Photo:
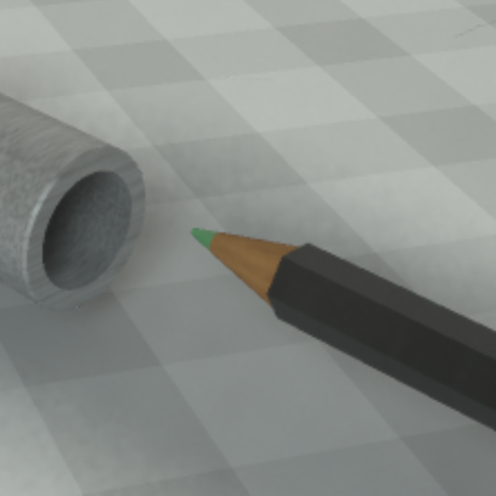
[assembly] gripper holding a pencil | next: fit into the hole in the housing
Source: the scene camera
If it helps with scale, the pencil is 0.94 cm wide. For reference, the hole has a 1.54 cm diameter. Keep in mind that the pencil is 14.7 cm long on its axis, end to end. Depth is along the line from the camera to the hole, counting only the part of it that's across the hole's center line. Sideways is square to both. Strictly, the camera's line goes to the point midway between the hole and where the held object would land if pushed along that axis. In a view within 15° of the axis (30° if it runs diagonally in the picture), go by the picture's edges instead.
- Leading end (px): [193, 231]
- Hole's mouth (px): [87, 230]
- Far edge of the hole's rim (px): [121, 247]
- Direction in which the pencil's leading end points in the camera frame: [-0.67, -0.27, 0.69]
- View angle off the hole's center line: 53 degrees
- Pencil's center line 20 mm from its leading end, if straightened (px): [327, 297]
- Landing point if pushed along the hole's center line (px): [142, 206]

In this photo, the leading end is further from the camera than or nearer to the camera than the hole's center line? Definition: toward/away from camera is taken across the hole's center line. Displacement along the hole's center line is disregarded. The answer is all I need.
Further

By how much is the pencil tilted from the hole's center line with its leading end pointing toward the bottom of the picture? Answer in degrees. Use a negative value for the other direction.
0

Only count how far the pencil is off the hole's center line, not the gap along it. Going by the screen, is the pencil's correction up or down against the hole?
The correction is down on the screen.

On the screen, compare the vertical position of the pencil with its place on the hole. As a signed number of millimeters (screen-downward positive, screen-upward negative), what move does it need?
+6 mm

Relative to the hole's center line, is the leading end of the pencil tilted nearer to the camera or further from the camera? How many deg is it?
0 degrees
